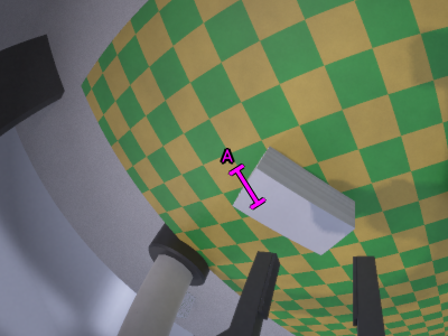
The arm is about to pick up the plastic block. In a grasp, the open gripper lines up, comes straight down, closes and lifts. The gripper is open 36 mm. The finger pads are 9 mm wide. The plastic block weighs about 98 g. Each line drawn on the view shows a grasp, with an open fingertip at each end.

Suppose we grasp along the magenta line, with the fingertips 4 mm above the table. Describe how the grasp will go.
A finger catches its edge, and pushes it aside.
